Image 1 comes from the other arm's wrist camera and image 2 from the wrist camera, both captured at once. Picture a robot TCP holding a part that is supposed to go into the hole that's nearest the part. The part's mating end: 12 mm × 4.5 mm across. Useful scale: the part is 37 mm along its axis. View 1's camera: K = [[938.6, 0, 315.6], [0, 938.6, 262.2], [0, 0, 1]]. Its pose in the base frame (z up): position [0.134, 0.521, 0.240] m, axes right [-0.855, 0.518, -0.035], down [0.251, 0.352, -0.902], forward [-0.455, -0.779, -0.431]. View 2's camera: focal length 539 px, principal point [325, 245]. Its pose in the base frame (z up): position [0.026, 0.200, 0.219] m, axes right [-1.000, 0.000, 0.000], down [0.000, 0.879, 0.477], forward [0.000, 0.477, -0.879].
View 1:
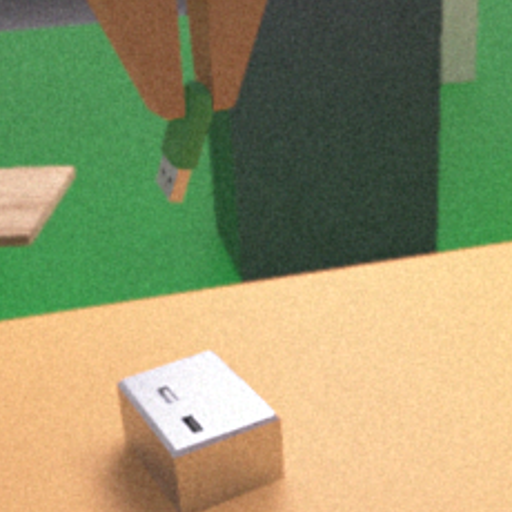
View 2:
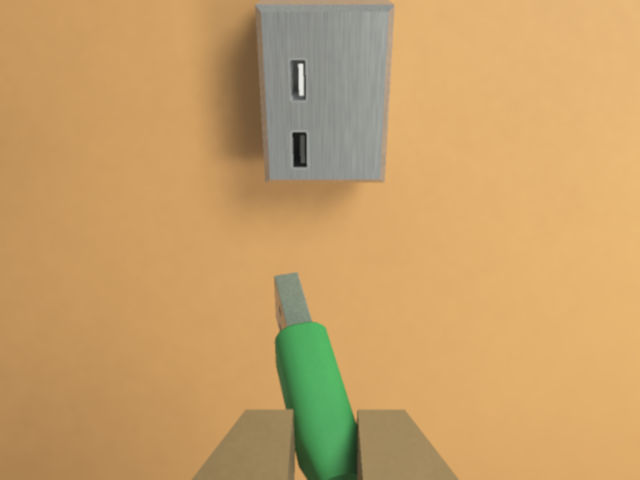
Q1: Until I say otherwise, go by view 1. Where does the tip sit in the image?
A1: [168, 191]

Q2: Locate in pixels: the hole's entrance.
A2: [192, 424]

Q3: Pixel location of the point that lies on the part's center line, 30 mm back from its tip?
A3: [193, 107]

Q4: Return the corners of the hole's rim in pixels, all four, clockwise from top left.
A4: [179, 418], [191, 413], [205, 430], [193, 435]

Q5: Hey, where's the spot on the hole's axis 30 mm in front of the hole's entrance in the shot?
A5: [184, 351]

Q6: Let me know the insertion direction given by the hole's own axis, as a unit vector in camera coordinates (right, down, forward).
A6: [0.04, 0.90, 0.43]

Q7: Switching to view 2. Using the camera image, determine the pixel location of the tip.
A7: [286, 294]

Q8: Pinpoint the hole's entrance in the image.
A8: [299, 150]

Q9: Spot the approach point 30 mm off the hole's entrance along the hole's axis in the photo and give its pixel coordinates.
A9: [295, 184]

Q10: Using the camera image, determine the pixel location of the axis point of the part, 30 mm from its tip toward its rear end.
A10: [326, 443]

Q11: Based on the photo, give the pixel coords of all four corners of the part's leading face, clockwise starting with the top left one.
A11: [273, 274], [297, 270], [297, 312], [275, 316]

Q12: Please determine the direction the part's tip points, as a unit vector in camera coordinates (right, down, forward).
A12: [-0.25, -0.69, 0.68]

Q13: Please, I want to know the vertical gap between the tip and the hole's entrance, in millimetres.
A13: 88 mm

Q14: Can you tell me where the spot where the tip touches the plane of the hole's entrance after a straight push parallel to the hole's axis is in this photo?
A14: [303, 146]

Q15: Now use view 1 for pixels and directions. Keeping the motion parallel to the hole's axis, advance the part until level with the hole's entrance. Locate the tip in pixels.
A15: [193, 421]

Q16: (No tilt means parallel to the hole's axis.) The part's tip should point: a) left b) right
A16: b

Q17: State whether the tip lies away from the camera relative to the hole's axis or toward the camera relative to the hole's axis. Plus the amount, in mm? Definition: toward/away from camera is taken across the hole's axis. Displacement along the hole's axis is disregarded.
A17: Away, 2 mm

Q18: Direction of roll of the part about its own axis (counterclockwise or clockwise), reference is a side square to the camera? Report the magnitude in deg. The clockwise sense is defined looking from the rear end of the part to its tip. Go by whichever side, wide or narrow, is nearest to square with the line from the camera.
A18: Counterclockwise, 30°

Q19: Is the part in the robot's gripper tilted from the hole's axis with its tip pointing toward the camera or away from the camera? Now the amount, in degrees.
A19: Away, 10°

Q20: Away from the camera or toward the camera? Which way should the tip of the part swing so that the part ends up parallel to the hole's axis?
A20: Toward

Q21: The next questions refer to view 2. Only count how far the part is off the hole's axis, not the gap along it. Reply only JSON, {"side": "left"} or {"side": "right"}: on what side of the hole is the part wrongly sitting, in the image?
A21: {"side": "right"}

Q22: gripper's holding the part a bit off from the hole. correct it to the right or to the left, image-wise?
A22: to the left

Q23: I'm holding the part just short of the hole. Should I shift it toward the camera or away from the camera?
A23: I should shift it away from the camera.

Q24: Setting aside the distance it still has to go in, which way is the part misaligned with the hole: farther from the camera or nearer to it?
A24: Nearer
